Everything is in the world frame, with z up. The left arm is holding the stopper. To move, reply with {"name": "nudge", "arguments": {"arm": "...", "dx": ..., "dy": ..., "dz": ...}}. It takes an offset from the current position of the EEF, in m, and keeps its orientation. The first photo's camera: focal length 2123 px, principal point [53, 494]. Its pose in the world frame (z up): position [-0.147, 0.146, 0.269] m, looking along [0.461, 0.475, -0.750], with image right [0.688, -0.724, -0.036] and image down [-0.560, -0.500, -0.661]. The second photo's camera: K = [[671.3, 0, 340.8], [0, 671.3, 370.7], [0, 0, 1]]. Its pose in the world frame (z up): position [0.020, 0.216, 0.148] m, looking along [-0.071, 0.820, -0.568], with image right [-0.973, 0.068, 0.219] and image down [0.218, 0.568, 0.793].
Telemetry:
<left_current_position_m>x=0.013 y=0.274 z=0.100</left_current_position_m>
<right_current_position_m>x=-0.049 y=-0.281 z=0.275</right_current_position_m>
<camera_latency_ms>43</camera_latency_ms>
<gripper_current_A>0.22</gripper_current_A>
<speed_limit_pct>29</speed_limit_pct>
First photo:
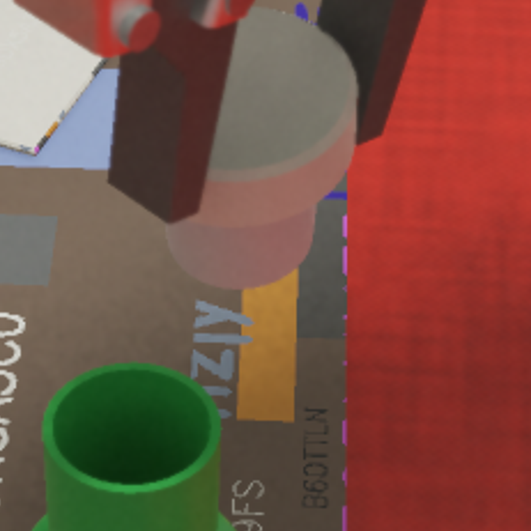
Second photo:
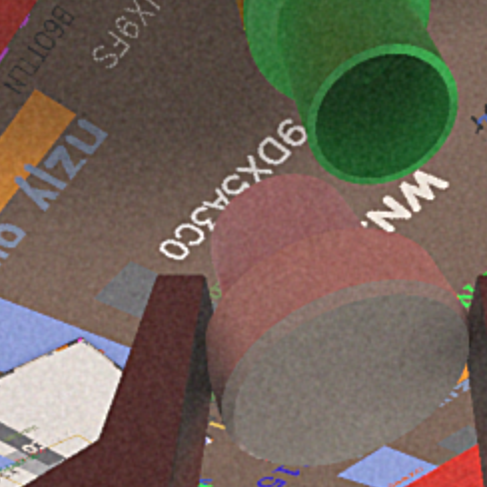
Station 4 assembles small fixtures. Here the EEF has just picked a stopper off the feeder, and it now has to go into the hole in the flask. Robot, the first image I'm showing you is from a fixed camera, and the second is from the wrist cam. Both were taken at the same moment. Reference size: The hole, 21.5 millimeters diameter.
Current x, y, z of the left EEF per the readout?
x=0.013 y=0.274 z=0.100
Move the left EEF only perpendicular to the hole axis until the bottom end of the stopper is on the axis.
{"name": "nudge", "arguments": {"arm": "left", "dx": -0.020, "dy": 0.002, "dz": 0.000}}
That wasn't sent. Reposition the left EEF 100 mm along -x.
{"name": "nudge", "arguments": {"arm": "left", "dx": -0.100, "dy": 0.000, "dz": 0.000}}
